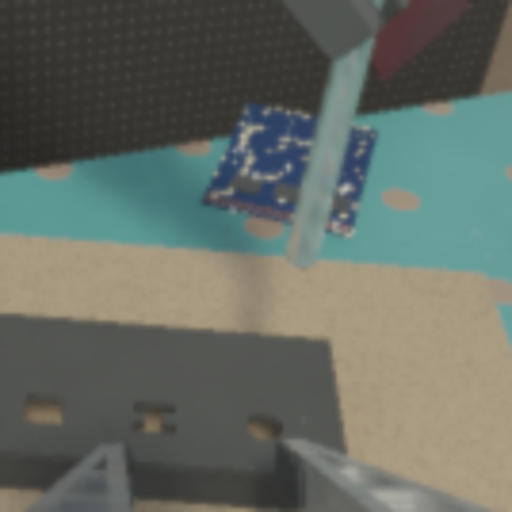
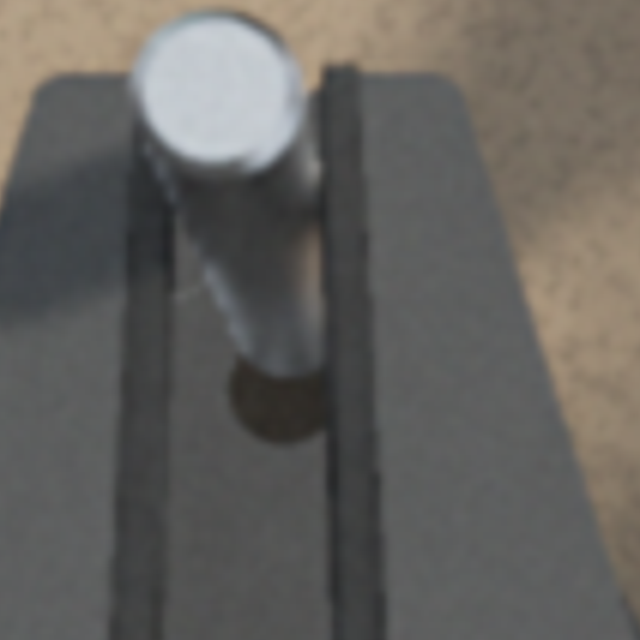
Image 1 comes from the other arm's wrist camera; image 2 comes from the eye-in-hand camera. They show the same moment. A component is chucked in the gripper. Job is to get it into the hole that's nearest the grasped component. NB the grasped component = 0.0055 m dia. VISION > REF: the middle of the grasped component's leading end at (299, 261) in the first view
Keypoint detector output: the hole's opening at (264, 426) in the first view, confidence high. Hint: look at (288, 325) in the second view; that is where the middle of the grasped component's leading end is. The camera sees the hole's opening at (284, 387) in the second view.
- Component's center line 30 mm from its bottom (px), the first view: (339, 102)
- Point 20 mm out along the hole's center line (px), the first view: (281, 353)
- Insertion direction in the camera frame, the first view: [-0.06, 0.72, 0.69]
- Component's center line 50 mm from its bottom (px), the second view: (239, 167)
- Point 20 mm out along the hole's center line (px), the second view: (288, 355)
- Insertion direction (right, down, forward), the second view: [0.00, 0.28, 0.96]
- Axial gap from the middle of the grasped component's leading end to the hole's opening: 41.2 mm
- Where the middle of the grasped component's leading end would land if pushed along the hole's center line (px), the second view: (280, 397)
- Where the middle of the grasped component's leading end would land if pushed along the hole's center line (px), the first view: (262, 424)
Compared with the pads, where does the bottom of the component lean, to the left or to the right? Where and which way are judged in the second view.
Right
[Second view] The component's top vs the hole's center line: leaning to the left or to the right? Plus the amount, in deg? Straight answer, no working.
Left, 3°
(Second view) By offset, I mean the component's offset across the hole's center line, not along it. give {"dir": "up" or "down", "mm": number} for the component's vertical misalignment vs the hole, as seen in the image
{"dir": "down", "mm": 0.7}
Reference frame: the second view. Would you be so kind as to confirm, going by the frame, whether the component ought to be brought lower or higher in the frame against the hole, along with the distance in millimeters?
Higher, 0.7 mm
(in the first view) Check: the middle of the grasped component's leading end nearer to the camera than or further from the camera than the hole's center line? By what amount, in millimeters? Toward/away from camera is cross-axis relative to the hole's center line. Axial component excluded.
Further, 0.5 mm
